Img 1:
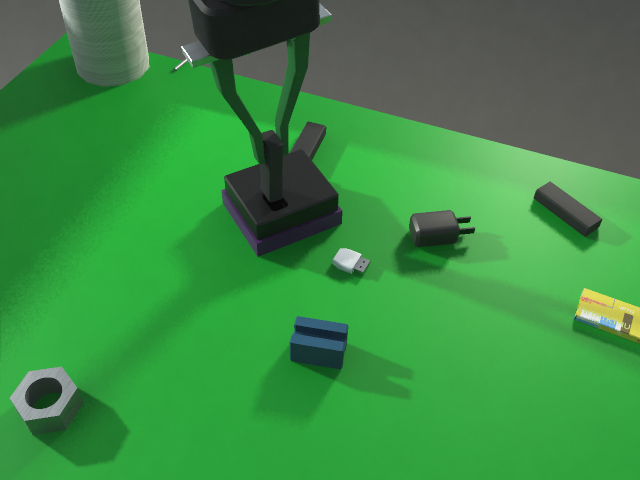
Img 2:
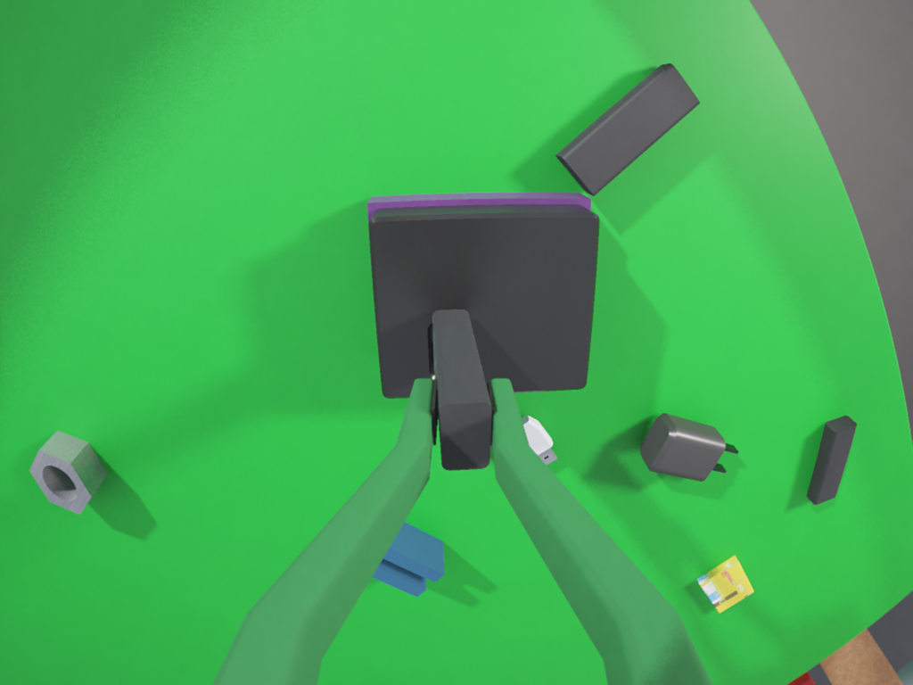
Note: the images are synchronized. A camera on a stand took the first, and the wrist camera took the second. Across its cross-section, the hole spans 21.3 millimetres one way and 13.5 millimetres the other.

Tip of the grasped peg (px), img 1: (271, 192)
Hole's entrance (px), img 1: (275, 200)
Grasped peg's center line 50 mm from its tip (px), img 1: (271, 147)
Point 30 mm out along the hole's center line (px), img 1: (274, 173)
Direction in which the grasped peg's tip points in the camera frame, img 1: [-0.05, 0.66, 0.75]
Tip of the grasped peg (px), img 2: (450, 337)
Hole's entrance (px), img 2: (450, 351)
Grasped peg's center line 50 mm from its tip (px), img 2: (463, 419)
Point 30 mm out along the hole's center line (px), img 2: (454, 394)
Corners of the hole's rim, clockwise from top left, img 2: (430, 323), (469, 322), (470, 377), (432, 379)
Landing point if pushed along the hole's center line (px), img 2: (450, 333)
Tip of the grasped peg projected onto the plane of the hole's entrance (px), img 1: (271, 195)

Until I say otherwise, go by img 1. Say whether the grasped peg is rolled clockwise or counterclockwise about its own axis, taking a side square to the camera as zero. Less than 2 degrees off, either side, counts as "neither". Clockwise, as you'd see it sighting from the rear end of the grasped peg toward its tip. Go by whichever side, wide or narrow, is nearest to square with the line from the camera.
Counterclockwise

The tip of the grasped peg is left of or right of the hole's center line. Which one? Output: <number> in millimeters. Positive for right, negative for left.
-2.7

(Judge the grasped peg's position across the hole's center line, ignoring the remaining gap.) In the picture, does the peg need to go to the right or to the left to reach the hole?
It needs to go to the right.

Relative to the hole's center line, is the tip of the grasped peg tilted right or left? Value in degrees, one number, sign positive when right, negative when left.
-1

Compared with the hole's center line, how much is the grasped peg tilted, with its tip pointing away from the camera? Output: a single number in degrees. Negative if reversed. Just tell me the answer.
1

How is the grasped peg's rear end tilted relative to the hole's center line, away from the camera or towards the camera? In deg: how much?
Towards, 1 degree

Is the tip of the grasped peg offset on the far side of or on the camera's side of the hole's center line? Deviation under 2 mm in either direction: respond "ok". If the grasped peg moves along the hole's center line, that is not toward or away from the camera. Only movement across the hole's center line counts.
Far side

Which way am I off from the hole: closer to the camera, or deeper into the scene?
Deeper into the scene.

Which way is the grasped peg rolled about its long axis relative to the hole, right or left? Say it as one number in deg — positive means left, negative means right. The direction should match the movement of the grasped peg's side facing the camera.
1

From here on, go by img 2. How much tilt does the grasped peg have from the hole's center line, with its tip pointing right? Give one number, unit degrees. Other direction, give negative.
-1
